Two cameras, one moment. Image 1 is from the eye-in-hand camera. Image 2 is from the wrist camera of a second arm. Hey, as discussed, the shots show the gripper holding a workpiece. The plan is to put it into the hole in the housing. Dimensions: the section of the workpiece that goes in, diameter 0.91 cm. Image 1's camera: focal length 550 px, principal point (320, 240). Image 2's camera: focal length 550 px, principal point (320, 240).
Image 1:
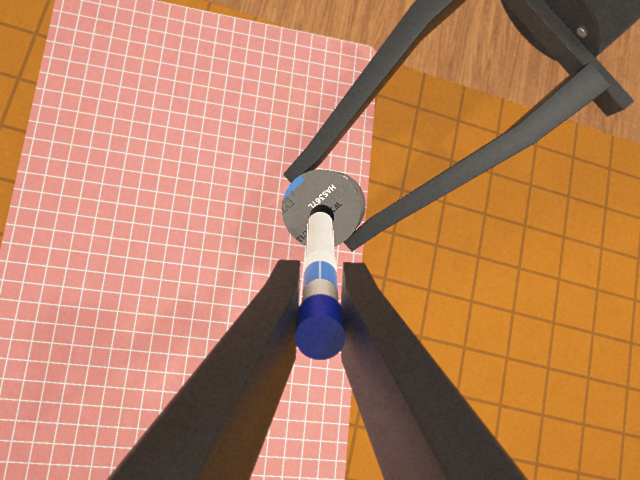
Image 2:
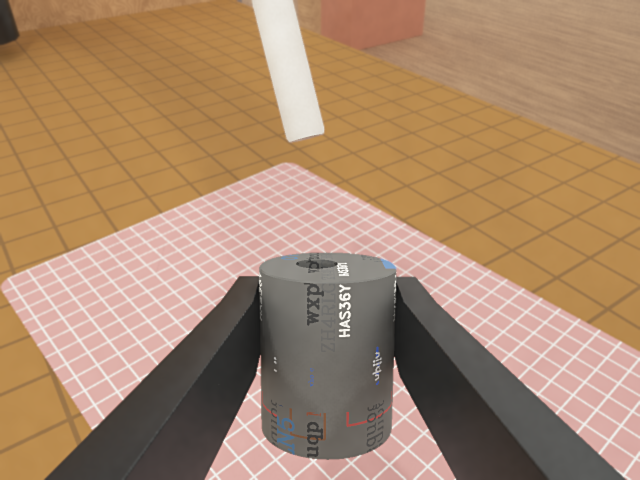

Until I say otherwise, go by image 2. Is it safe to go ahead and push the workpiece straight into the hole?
No. Tilt the workpiece's back end 14.3° to the right and 3.0° toward the viewer, pivoting on its leading end. Move the workpiece 3 mm to the right and 2 mm away from the viewer. Then guide it straight in.
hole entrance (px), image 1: (321, 217)
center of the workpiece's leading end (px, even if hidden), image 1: (320, 223)
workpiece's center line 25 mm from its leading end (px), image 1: (320, 245)
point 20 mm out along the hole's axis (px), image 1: (315, 220)
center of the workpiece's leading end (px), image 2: (306, 138)
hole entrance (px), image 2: (316, 263)
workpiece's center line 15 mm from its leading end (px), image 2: (290, 74)
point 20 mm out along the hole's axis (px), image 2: (317, 182)
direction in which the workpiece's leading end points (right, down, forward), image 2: [0.24, 0.96, 0.12]
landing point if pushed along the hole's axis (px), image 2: (306, 265)
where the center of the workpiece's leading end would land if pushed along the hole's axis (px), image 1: (329, 217)
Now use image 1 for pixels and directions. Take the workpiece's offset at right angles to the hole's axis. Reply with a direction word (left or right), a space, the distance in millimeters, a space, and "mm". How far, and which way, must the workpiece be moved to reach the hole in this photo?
left 3 mm
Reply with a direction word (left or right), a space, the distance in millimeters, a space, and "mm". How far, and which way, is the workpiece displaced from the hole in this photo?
right 3 mm
